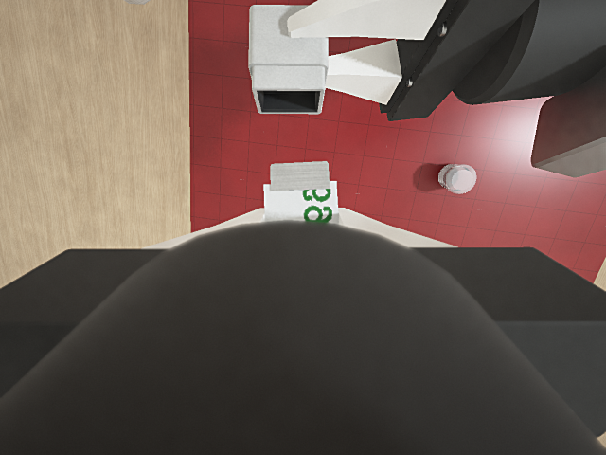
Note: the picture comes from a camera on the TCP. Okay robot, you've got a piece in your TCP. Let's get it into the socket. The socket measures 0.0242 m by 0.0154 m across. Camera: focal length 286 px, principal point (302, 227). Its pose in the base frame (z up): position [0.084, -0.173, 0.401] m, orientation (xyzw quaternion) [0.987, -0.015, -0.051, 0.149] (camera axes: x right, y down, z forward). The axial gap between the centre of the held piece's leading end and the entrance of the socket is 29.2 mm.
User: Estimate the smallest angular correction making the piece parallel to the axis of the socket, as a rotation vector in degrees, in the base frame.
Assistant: [0, -1, -2]
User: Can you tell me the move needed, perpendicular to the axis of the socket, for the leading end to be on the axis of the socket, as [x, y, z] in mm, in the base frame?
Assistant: [-4.3, 0.7, 1.7]
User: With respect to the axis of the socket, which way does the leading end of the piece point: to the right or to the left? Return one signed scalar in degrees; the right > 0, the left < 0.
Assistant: -2.4
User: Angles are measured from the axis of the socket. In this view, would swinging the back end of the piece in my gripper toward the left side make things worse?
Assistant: No
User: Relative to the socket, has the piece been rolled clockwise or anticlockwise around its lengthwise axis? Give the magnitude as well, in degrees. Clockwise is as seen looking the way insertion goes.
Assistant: 2.0° anticlockwise
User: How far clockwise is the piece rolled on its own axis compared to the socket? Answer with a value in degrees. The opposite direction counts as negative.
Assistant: -2.0
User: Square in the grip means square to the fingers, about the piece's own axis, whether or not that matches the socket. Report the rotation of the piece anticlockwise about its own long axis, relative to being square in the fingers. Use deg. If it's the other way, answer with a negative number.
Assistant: 0.0
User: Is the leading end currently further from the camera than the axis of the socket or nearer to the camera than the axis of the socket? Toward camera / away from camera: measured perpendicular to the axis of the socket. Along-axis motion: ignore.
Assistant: further
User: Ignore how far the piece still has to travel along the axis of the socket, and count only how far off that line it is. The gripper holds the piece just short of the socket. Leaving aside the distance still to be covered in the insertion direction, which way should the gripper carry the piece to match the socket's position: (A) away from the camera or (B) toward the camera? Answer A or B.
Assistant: B
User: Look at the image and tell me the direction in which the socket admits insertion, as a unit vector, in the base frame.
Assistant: [0.00, 0.92, -0.39]
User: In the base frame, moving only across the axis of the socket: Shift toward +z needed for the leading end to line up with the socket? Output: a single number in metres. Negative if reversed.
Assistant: +0.002
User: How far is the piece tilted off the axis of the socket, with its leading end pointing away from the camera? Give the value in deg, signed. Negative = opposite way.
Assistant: +0.1
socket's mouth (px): (289, 102)
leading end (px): (299, 167)
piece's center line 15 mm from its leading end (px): (301, 201)
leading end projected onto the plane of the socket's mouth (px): (299, 103)
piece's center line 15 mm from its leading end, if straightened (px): (299, 202)
